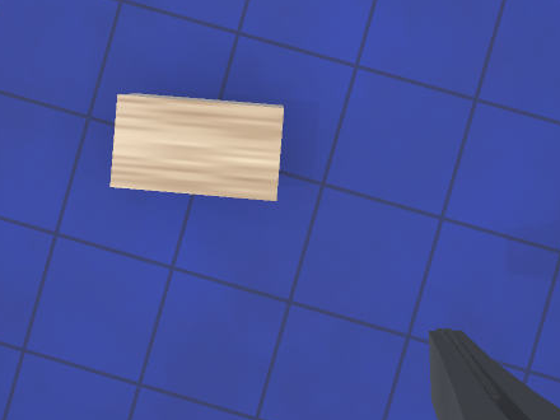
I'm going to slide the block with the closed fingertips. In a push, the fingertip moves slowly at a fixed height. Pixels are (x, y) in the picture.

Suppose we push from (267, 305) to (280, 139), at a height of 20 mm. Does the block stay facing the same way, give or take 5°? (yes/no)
no

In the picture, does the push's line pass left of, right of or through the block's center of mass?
Right of it

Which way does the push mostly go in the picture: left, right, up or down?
up
